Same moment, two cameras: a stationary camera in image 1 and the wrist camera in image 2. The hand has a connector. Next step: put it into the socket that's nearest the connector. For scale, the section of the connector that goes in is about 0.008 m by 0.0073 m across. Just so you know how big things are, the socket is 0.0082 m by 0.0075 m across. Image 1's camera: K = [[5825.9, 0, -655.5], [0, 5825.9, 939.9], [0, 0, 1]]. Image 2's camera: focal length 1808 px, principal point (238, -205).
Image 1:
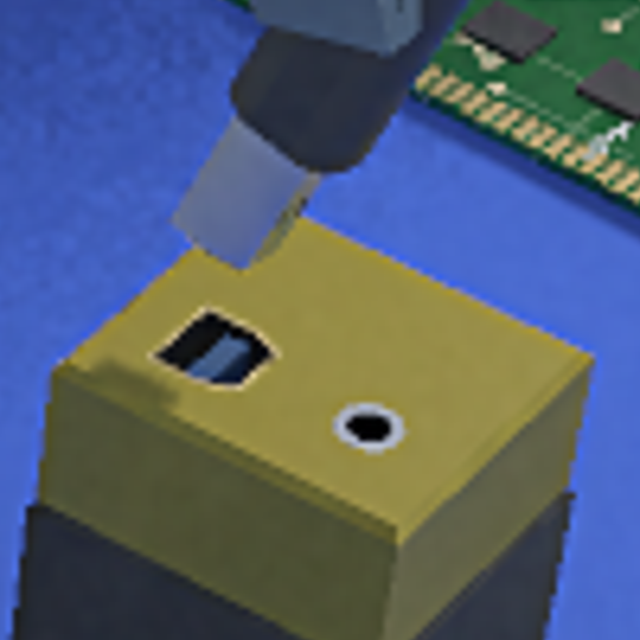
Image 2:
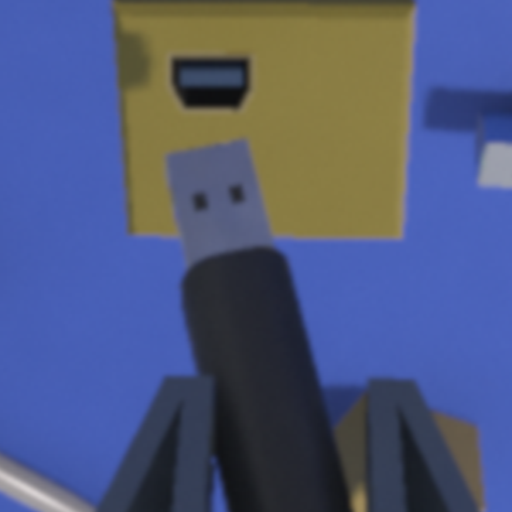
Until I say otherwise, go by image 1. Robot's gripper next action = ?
Tilt the connector's rear end 21 degrees to the left and 5 degrees nearer to the camera, pivoting on its tip. Move the connector 0.8 mm to the right. Then guide it straight in.
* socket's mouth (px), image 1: (217, 352)
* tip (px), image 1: (225, 235)
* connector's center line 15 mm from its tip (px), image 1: (313, 97)
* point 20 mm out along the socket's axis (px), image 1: (245, 162)
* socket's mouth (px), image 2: (211, 83)
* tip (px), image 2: (205, 162)
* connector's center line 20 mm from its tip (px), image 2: (252, 358)
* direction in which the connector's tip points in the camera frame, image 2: [-0.22, -0.75, 0.62]
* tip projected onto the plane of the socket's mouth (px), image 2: (210, 76)
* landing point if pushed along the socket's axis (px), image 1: (209, 348)

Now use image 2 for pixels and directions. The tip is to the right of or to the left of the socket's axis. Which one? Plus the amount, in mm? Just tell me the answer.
0.1 mm left
